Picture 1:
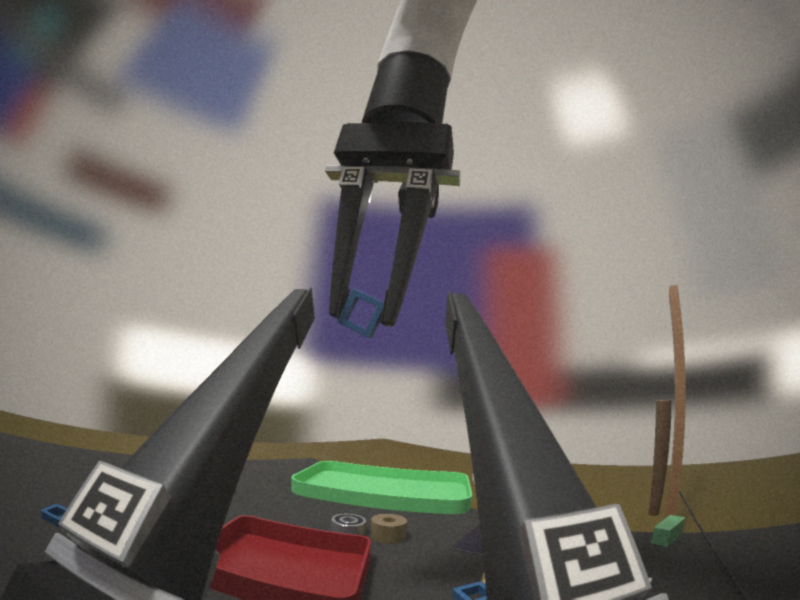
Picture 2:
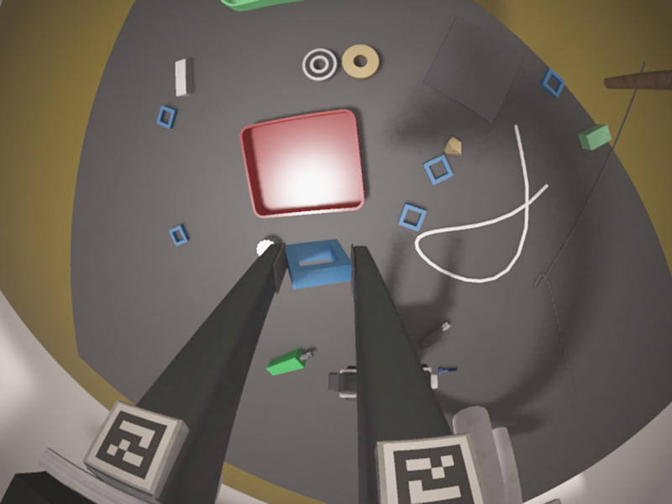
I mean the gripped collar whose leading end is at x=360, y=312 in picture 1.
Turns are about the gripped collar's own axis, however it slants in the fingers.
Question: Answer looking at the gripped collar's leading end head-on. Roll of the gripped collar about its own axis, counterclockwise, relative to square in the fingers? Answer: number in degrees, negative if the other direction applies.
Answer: -17
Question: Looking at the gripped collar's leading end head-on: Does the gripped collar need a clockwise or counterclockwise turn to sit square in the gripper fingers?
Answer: Counterclockwise
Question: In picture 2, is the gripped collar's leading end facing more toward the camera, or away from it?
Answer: Away
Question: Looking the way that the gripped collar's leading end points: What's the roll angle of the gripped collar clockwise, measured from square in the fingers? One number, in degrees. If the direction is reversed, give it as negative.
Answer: -17
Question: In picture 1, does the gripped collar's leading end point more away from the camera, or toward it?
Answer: Toward
